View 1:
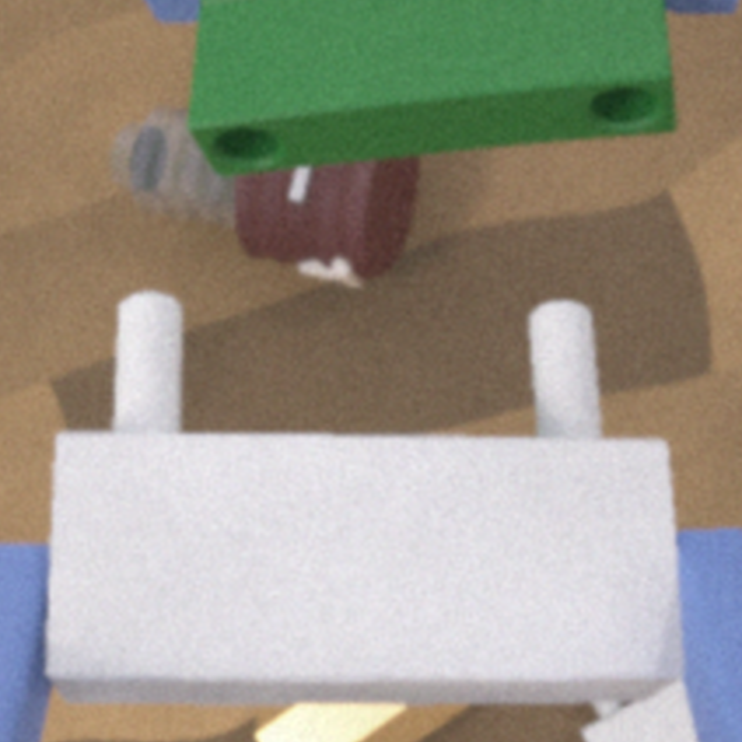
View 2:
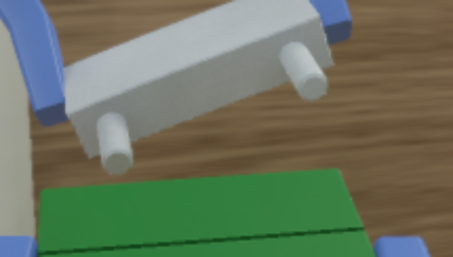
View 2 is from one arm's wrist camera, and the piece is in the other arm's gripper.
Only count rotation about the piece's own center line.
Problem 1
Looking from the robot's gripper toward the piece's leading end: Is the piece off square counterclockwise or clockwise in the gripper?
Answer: clockwise

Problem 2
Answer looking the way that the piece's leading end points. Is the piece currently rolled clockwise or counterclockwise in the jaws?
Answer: clockwise

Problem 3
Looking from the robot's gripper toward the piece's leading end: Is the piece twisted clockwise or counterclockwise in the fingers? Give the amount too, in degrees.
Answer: clockwise, 5.6°

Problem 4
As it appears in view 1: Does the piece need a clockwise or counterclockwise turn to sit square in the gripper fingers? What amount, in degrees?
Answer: counterclockwise, 5.6°

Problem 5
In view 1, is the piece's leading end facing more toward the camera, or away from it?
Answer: away
